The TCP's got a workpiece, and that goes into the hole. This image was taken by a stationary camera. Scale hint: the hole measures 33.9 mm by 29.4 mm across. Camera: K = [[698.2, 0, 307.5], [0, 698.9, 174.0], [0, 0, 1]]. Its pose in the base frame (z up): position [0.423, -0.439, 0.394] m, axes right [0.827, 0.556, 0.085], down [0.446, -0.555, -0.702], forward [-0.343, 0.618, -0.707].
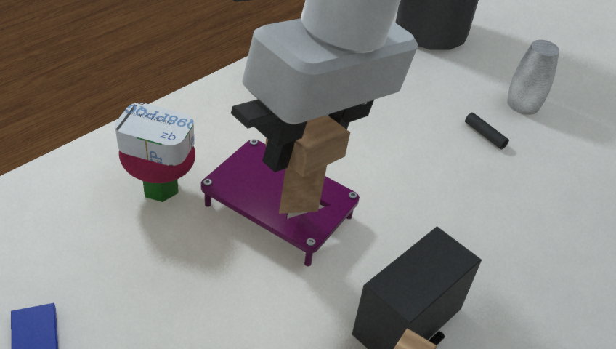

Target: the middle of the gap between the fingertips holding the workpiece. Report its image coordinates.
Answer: [302, 154]
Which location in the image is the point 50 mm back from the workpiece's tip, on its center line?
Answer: [305, 149]
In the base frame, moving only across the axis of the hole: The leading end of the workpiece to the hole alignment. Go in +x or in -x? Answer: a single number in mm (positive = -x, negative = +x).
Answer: 4
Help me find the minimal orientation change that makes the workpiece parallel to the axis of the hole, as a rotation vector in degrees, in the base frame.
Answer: [5, 0, 0]
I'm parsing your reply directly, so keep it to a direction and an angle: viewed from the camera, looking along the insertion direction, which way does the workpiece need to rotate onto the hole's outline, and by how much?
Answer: counterclockwise 14°
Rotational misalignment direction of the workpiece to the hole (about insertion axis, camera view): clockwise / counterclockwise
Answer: clockwise
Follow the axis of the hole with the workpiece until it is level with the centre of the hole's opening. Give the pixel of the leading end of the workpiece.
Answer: [294, 217]
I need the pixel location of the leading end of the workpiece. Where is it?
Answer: [295, 205]
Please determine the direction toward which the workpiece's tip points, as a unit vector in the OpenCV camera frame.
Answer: [-0.13, 0.75, 0.64]
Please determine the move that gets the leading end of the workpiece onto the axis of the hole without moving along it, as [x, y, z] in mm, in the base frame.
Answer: [-4.0, 15.9, 0.0]
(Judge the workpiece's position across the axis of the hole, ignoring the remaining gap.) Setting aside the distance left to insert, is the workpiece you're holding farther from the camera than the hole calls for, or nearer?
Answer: Nearer
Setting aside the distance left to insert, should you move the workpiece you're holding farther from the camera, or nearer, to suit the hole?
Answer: Farther
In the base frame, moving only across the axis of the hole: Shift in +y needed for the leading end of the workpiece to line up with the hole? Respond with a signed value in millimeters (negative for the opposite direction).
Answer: 16
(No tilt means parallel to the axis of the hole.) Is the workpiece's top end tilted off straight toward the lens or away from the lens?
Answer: Away from the lens, 5 degrees.
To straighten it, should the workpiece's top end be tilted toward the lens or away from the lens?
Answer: Toward the lens, 5 degrees.
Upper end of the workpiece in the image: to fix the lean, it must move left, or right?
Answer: left
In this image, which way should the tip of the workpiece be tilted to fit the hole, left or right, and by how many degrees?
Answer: Right, 2 degrees
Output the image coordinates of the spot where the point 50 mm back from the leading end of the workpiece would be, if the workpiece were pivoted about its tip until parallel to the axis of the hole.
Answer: [301, 153]
